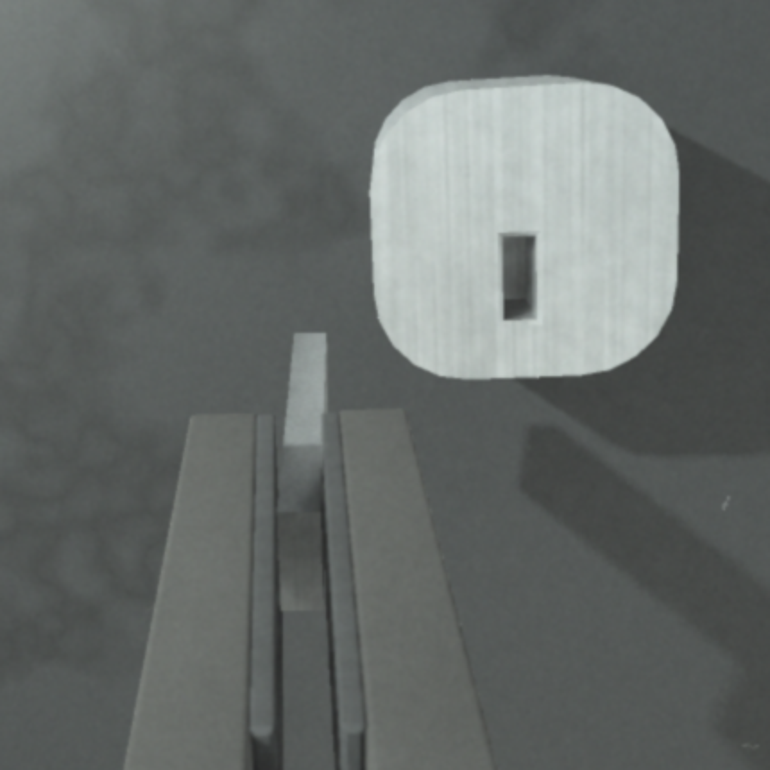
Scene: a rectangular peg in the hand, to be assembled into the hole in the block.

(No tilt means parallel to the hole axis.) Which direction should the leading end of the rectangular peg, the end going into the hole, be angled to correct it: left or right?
right

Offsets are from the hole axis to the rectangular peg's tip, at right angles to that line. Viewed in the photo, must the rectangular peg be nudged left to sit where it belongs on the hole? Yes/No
No

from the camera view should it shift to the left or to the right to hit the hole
to the right

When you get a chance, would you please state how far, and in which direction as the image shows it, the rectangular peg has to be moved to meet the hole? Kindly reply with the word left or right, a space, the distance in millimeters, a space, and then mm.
right 27.0 mm

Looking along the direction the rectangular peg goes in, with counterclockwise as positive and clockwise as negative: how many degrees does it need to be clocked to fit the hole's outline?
1.9°

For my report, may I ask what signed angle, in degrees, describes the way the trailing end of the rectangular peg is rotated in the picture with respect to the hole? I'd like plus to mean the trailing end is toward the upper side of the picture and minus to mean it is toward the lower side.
-7.0°

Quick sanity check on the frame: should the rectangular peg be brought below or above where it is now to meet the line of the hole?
Above

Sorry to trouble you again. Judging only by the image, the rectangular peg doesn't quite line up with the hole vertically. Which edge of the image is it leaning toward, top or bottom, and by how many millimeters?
Bottom, 12.5 mm
